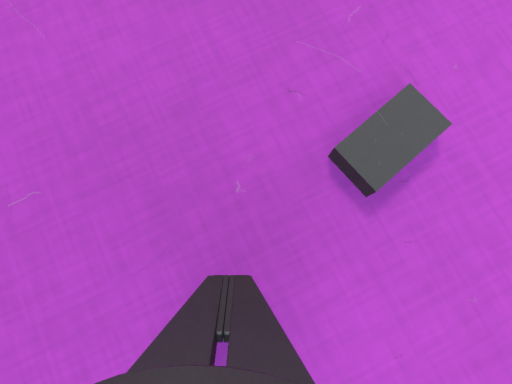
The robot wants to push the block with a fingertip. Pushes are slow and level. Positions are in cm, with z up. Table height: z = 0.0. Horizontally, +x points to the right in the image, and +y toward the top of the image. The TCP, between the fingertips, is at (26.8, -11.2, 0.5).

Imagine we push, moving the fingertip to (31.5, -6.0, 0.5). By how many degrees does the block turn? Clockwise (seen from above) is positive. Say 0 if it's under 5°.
9

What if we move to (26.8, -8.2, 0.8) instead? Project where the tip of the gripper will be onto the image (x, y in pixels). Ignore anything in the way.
(230, 194)

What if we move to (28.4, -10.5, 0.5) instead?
(272, 258)
